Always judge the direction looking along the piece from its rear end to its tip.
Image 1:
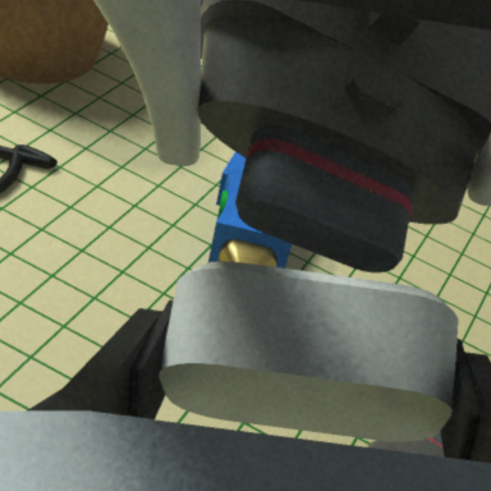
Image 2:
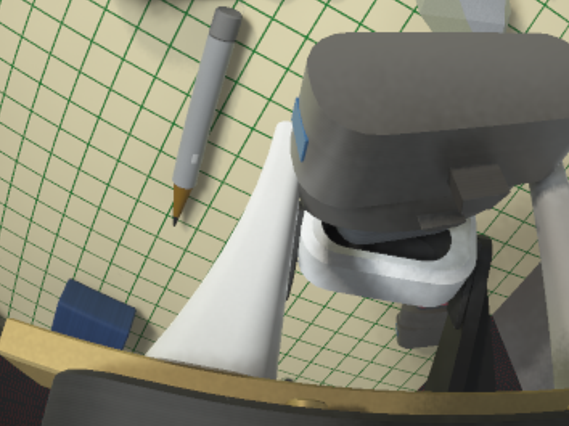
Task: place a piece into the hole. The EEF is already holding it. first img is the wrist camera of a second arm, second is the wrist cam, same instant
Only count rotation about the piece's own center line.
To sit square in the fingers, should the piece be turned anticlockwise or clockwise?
Clockwise
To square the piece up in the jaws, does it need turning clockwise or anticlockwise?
Clockwise
